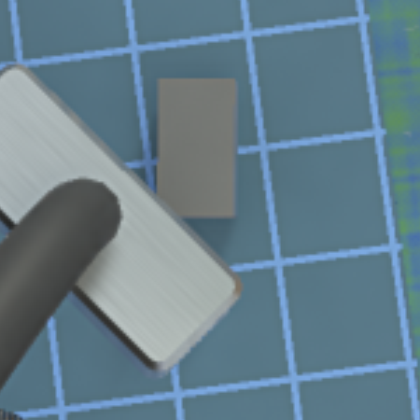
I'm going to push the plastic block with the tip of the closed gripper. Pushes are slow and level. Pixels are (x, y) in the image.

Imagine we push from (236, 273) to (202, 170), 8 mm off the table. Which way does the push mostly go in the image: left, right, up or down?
up

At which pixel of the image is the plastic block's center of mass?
(198, 149)

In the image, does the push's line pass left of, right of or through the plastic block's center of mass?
Through it

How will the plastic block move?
It slides along with almost no turn.
